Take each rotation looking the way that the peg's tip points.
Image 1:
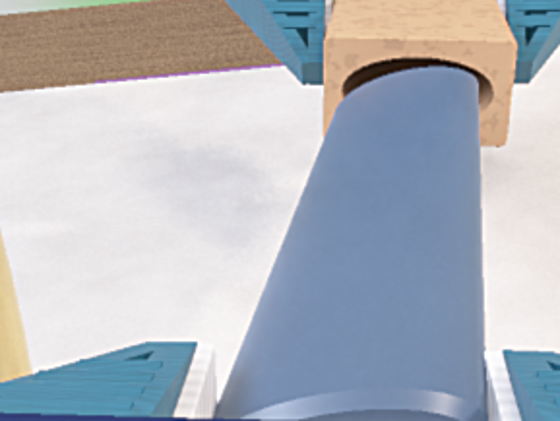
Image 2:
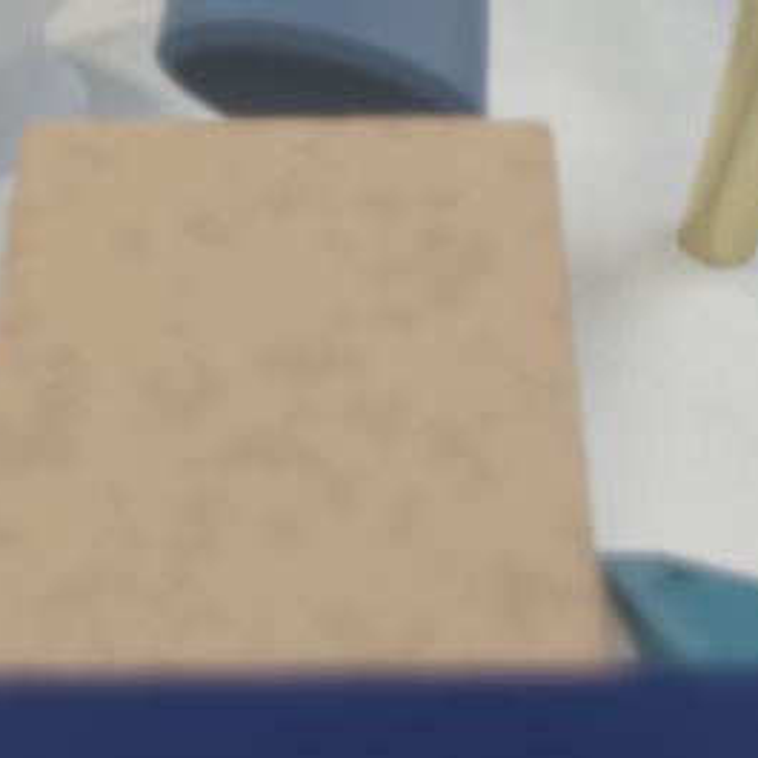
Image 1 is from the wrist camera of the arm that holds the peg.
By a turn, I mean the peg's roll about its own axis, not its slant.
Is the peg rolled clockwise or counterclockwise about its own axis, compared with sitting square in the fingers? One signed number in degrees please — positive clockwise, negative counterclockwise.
-15
